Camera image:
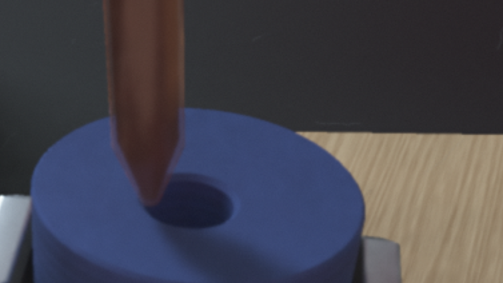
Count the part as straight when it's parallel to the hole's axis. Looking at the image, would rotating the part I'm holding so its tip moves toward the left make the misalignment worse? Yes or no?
No

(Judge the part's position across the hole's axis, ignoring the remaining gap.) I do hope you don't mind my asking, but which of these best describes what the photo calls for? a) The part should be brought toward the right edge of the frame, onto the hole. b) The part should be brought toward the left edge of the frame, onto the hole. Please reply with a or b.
a

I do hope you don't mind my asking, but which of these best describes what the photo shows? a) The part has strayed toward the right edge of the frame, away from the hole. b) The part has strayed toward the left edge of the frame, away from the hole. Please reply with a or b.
b

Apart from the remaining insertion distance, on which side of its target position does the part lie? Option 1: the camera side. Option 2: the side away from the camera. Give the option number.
1

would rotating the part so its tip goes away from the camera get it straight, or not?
yes
